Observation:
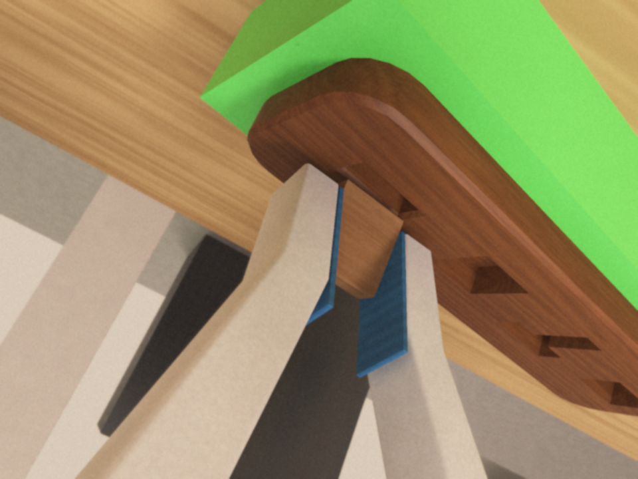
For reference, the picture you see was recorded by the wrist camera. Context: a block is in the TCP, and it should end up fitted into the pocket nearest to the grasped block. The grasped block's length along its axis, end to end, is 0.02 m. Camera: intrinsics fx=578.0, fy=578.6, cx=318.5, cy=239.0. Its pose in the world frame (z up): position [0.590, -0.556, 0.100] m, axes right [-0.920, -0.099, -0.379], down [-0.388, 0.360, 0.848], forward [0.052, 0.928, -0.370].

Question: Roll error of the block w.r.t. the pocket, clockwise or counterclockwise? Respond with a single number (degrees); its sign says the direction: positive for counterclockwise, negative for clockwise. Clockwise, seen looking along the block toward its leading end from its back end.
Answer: +5

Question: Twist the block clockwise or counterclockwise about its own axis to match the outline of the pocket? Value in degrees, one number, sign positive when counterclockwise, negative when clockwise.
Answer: -5
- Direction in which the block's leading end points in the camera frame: [0.38, -0.85, 0.37]

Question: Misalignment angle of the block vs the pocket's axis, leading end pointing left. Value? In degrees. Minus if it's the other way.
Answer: 0
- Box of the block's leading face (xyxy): [337, 179, 401, 221]

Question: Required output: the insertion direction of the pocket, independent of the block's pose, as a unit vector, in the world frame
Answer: [0.00, 0.00, -1.00]

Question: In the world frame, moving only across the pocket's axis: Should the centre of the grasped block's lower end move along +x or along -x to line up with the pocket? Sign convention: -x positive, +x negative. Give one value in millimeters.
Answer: +2
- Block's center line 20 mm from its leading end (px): [336, 280]

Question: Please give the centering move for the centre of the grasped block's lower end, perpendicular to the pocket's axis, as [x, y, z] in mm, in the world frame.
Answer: [-1.6, -2.3, 0.0]
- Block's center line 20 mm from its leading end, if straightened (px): [336, 280]
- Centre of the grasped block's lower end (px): [369, 201]
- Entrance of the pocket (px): [381, 192]

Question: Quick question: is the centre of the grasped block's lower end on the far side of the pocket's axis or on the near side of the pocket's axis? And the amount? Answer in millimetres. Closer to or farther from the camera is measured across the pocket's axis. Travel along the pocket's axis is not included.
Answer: Far side, 2 mm
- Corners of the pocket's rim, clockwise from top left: [342, 171], [363, 165], [418, 213], [396, 217]
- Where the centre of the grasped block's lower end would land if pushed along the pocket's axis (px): [372, 194]
